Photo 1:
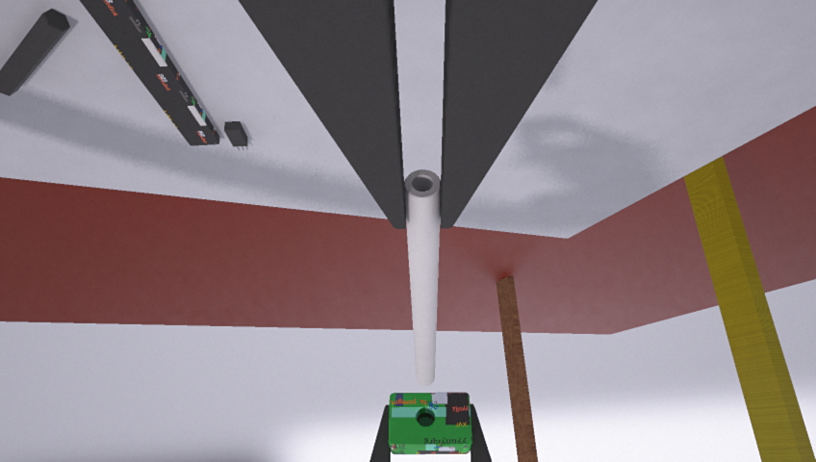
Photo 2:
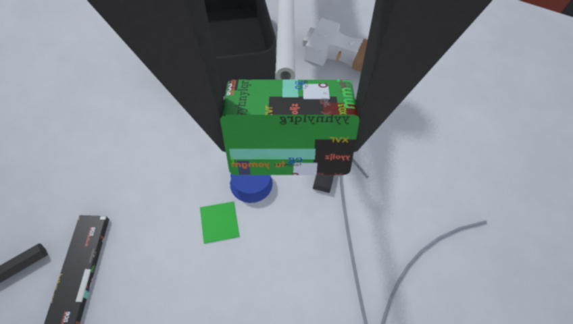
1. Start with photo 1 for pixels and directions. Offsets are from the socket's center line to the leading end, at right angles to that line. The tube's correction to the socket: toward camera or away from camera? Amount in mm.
Toward camera, 7.1 mm.

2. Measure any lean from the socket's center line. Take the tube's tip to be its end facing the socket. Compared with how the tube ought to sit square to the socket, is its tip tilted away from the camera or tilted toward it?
Away from the camera
